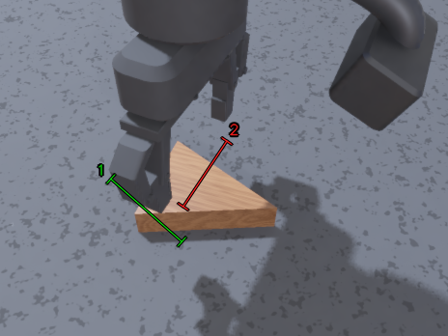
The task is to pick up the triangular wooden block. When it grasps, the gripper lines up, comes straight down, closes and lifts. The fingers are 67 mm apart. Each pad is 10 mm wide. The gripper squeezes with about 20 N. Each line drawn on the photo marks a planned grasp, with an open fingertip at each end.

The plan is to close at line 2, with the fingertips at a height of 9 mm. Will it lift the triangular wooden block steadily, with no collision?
No
